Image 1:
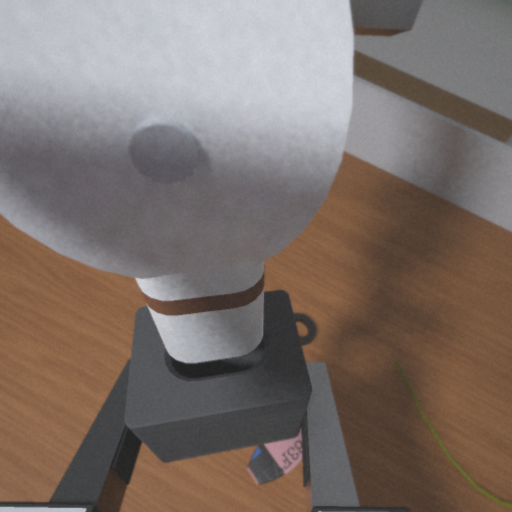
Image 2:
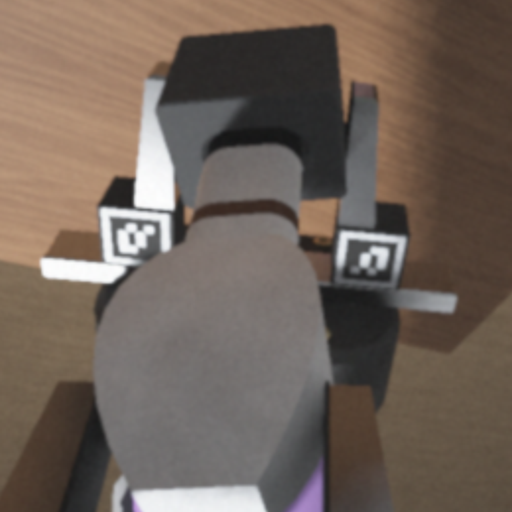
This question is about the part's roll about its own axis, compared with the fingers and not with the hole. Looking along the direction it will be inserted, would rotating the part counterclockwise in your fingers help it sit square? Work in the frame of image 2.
No

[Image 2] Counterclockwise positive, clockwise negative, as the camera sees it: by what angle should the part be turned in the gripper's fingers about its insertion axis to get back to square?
-7°
